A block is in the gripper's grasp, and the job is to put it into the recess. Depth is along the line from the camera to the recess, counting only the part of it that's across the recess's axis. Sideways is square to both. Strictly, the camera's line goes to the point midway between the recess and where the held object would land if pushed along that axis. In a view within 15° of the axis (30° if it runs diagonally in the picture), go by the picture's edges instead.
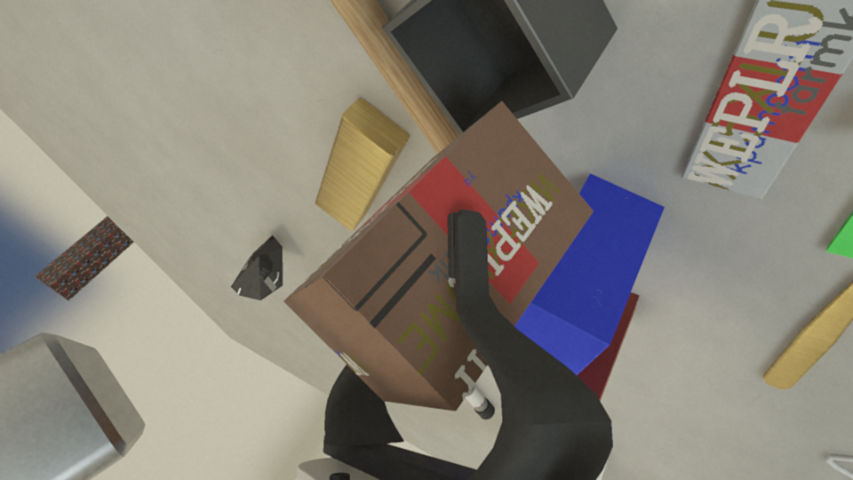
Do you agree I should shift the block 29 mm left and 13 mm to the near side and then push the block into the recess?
Not yet. Tilt the block's back end 6° right, pivoting on its tip. Roll it 13° clockwise, as seen from its back end. Then make that move, and guide it straight in.

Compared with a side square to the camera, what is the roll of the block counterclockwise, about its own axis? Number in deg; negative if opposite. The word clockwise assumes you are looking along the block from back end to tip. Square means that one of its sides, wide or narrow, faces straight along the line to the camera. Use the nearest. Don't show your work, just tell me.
-13
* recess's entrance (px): (470, 61)
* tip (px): (505, 181)
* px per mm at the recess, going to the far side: 2.8
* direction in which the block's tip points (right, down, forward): [0.59, -0.64, 0.48]
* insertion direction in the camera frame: [0.51, -0.71, 0.48]
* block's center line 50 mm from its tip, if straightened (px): (417, 316)
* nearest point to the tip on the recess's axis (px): (442, 94)
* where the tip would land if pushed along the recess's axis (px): (528, 146)
